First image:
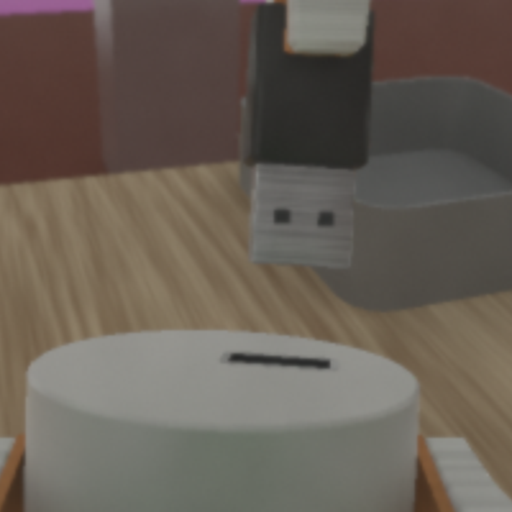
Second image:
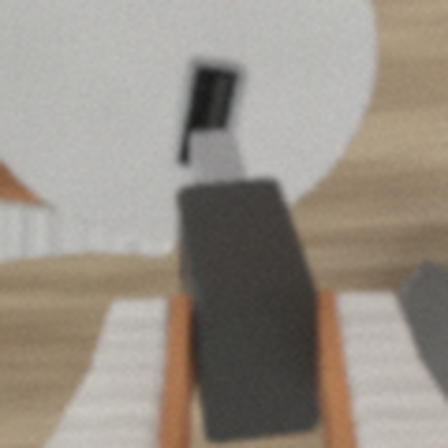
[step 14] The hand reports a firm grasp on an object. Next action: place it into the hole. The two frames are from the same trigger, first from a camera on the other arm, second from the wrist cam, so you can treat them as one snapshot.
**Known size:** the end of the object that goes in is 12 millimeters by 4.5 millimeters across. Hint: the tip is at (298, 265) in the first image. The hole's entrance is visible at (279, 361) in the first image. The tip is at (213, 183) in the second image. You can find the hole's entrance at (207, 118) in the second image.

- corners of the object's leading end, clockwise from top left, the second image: (189, 132), (234, 128), (237, 232), (194, 236)
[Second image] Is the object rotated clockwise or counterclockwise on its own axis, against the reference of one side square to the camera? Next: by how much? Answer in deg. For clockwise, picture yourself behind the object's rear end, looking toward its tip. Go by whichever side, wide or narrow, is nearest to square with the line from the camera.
clockwise, 11°
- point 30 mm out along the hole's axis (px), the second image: (215, 261)
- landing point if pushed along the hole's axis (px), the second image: (210, 133)
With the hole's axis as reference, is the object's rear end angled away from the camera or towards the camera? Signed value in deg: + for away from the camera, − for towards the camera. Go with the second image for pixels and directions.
1
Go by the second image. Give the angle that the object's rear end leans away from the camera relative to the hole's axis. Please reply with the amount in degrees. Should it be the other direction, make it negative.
1
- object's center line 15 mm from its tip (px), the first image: (304, 142)
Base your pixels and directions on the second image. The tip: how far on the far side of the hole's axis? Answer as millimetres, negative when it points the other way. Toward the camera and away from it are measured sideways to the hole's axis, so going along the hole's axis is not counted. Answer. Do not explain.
1.9
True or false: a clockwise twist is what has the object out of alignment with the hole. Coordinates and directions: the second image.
False
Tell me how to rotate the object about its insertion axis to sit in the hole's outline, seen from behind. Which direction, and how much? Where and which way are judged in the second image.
Clockwise, 13 degrees
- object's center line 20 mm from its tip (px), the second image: (242, 293)
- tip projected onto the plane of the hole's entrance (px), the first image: (294, 360)
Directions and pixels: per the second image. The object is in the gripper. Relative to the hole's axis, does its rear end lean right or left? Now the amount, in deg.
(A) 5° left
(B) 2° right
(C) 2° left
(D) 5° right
D
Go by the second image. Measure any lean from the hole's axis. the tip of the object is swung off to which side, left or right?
left
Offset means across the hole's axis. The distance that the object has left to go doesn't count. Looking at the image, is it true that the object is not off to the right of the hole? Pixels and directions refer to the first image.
No
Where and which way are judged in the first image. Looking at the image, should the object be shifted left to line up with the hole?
Yes
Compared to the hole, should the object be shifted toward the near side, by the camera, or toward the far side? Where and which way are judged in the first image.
Toward the near side, 0.6 mm.
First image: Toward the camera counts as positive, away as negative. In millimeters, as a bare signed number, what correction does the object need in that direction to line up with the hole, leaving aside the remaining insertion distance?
0.6
